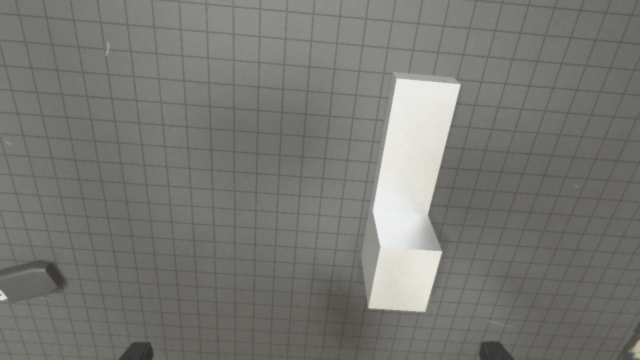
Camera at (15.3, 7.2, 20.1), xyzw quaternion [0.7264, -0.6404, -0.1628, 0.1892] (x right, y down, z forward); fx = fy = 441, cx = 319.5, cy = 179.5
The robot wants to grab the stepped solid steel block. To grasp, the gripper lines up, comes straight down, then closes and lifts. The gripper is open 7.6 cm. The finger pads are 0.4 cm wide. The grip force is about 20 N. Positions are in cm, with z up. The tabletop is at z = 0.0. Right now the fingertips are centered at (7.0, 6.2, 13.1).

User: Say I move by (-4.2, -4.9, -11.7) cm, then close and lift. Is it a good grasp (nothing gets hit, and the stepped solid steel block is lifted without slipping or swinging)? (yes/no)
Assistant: yes

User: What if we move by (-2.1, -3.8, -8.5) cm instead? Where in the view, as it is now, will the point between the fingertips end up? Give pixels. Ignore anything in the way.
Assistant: (397, 227)

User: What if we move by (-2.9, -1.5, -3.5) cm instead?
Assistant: (350, 327)
